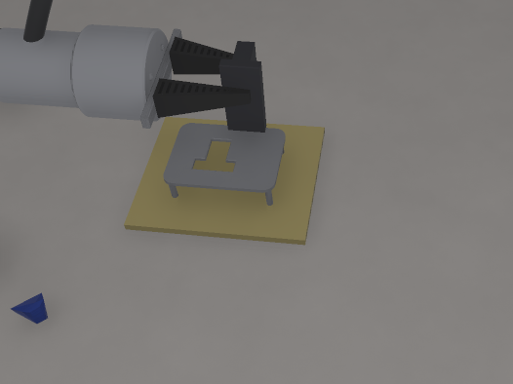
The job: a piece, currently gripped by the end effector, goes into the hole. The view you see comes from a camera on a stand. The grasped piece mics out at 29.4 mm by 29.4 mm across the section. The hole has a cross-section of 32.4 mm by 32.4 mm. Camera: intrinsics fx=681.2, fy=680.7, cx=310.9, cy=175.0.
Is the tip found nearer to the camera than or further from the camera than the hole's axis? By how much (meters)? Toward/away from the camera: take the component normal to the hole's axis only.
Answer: Further, 0.0263 m
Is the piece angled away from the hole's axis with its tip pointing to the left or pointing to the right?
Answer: Left
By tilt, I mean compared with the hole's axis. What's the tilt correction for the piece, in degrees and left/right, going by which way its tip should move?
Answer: 2.2° right
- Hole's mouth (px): [216, 154]
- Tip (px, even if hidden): [249, 118]
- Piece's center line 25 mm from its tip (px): [247, 95]
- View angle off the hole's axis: 43.3 deg
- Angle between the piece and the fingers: 90.0 deg
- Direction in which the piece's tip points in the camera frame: [0.01, 0.65, 0.76]
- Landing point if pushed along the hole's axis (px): [250, 123]
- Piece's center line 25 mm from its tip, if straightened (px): [245, 95]
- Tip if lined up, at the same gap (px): [215, 149]
